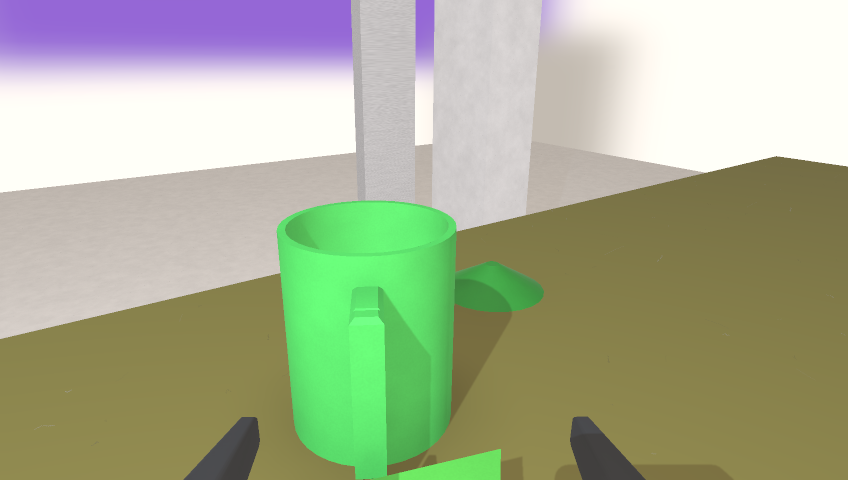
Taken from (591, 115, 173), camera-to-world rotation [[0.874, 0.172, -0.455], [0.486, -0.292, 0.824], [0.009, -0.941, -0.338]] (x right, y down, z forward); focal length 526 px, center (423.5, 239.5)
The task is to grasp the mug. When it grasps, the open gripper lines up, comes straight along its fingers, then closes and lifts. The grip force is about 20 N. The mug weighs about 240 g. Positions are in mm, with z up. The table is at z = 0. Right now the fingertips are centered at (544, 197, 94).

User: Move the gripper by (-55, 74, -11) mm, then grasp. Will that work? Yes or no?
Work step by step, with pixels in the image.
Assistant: Open fingertips: (300, 292) and (476, 292)
Their height above the table: 84 mm
Way in: clear.
The fingers overlap it by 30 mm from their tips.
Width at the pads: 15 mm
Once gripped, the pads press on it head-on.
Weight: about 240 g
Center of mass: (371, 341)
The pads can hold that.
Answer: Yes

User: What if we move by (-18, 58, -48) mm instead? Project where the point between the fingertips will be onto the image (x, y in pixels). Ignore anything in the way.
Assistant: (452, 425)
